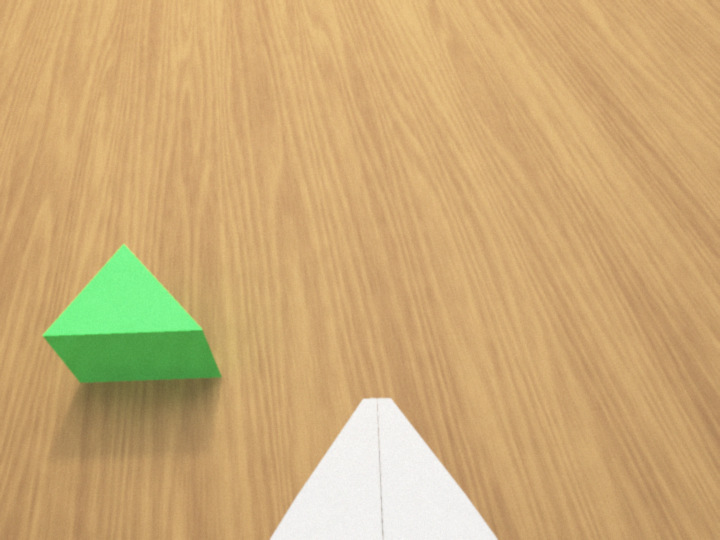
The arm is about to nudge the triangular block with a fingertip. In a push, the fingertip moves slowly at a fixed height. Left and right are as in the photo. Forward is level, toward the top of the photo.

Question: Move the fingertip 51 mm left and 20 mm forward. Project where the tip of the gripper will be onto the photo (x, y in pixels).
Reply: [189, 341]

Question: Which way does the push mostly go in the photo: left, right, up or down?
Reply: left

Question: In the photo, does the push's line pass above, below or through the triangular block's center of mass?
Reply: Through it

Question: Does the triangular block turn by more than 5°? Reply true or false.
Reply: false

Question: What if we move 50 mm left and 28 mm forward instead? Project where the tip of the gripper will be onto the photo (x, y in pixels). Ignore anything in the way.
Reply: [200, 317]

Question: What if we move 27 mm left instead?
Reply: [272, 407]

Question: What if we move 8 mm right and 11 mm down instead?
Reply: [406, 424]

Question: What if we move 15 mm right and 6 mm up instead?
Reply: [439, 395]

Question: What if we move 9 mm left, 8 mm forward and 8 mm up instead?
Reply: [339, 365]
